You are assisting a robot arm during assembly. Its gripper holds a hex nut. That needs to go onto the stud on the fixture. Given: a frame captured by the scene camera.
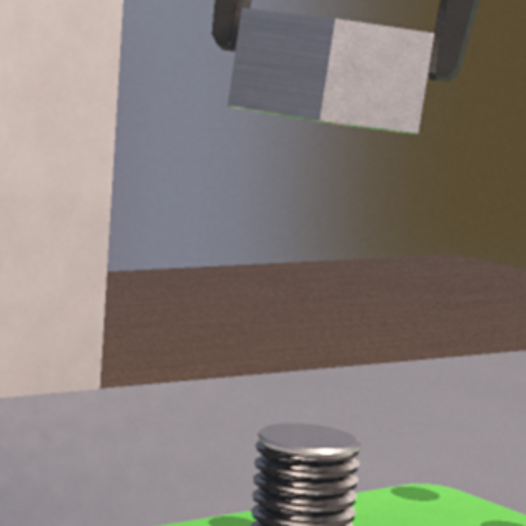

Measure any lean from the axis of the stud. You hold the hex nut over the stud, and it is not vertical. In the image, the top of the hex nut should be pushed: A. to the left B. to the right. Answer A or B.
A
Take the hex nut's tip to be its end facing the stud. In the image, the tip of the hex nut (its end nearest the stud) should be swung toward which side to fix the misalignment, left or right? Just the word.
right
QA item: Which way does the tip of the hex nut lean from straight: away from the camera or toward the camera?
The tip leans 2° toward the camera.
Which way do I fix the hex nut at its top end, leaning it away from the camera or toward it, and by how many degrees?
Toward the camera, 2°
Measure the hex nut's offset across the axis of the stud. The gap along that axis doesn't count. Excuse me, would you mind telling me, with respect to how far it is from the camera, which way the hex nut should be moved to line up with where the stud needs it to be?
Farther from the camera
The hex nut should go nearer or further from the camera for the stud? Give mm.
Further, 17 mm.
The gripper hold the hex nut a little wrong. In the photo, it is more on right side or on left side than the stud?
Left side
